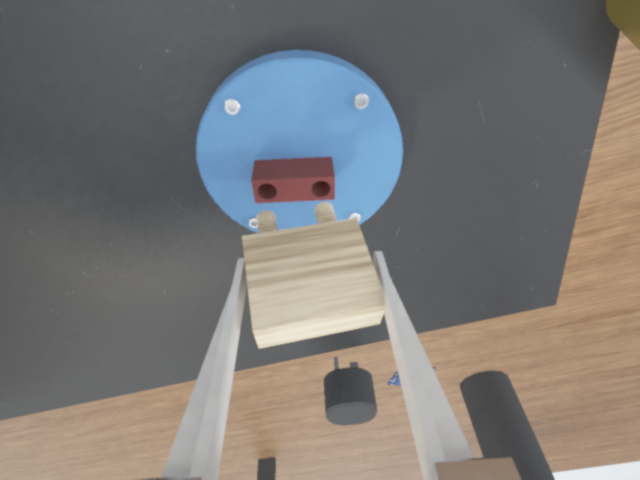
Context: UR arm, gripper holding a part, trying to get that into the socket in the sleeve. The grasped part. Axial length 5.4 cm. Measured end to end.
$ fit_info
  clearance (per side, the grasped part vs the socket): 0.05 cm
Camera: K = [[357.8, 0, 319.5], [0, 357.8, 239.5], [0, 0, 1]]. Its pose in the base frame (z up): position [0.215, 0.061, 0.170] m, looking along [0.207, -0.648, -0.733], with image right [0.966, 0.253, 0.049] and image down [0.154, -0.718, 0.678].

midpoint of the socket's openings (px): (294, 190)
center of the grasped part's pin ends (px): (294, 211)
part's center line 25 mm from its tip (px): (305, 259)
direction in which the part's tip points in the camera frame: [-0.21, -0.79, 0.57]

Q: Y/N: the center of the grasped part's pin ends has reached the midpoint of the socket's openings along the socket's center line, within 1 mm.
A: no
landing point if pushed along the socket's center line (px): (294, 189)
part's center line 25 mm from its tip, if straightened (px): (294, 252)
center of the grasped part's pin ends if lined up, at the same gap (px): (293, 212)

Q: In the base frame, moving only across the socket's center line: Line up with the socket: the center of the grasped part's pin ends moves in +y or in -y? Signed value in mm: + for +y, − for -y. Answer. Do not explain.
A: -0.4

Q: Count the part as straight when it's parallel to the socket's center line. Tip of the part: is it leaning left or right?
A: Left.

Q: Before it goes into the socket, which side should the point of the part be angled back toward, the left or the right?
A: It should be angled back toward the right.

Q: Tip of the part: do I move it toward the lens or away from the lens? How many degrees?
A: Away from the lens, 11°

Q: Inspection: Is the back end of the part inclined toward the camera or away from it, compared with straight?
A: The back end is inclined 11° away from the camera.

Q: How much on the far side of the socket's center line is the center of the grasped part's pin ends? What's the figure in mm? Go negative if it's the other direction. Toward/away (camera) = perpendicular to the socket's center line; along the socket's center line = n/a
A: -0.4

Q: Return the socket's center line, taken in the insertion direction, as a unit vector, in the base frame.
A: [0.00, 0.00, -1.00]

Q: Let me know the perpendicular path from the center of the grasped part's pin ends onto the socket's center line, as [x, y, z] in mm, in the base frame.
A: [-0.2, -0.4, 0.0]

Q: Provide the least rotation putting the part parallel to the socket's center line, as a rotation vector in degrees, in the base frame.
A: [-9, -12, 0]
